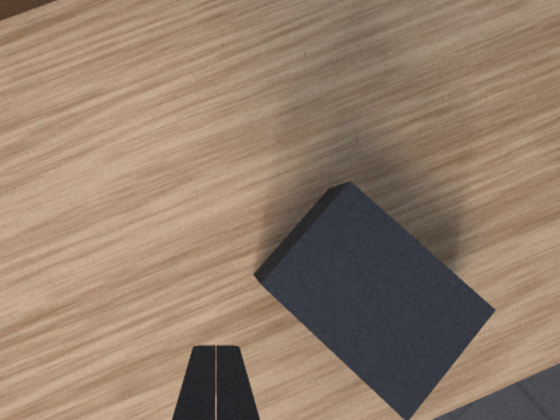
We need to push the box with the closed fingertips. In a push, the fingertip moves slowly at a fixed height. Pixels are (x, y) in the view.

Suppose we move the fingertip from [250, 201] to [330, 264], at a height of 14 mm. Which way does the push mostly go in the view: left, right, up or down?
right

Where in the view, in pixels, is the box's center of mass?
[363, 290]

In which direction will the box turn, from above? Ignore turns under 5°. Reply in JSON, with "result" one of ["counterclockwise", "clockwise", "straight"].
{"result": "straight"}
